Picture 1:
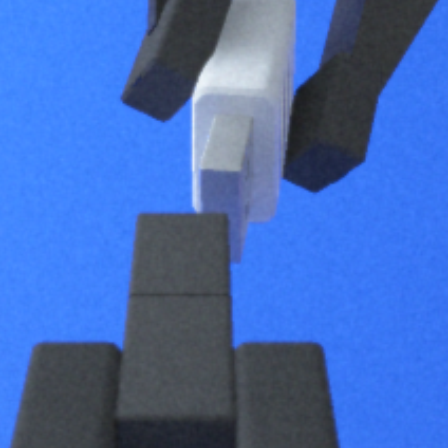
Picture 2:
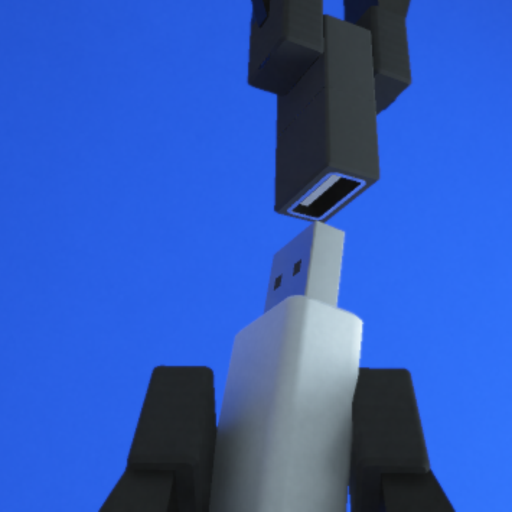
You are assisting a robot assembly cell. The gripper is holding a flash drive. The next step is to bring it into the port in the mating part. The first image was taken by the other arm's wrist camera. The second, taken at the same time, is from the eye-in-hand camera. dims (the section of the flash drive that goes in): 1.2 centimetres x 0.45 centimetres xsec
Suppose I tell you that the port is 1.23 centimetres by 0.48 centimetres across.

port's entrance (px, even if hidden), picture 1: (183, 280)
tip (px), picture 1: (220, 216)
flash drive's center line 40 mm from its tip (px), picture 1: (259, 58)
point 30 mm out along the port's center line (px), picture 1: (187, 134)
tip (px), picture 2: (307, 242)
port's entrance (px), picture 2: (325, 197)
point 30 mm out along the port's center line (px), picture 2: (328, 413)
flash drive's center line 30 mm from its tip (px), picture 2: (273, 480)
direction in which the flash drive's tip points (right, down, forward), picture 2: [0.14, -0.80, 0.59]
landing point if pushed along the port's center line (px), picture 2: (307, 186)
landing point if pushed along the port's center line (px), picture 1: (221, 266)

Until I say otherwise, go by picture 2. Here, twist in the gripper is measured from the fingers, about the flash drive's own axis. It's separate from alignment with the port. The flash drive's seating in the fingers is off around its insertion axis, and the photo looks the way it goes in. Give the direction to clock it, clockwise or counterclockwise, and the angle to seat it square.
counterclockwise, 29°

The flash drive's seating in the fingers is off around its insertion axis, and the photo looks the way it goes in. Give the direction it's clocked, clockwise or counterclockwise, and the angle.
clockwise, 29°

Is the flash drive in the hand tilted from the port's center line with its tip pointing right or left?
right

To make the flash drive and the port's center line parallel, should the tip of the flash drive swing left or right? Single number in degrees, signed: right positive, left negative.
-7

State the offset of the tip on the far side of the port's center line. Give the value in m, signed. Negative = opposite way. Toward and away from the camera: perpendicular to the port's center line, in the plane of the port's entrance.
-0.0033

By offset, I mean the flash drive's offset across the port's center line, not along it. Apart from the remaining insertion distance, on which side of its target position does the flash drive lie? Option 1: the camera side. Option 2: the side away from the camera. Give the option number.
1

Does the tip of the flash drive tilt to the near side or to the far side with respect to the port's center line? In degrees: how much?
far side, 5 deg

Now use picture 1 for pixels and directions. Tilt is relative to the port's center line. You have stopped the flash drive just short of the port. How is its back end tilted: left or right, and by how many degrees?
Right, 9°

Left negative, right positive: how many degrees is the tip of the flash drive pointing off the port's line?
-9°
